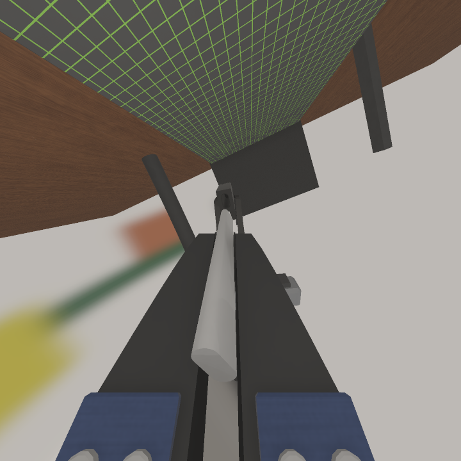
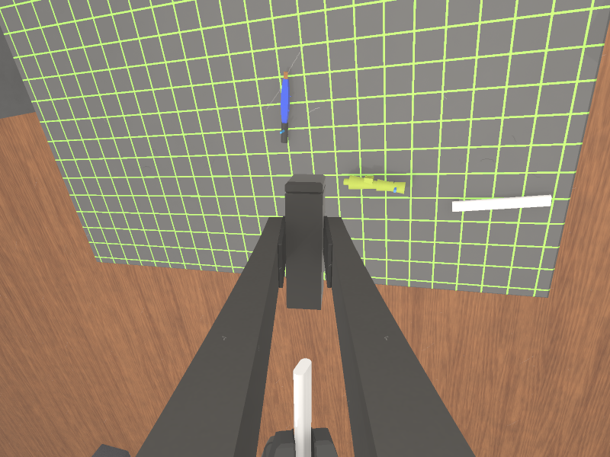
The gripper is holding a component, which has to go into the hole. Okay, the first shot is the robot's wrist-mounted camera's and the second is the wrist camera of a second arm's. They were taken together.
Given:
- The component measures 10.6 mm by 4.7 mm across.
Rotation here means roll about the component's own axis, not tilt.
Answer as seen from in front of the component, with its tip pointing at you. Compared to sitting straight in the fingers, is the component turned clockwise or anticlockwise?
Clockwise
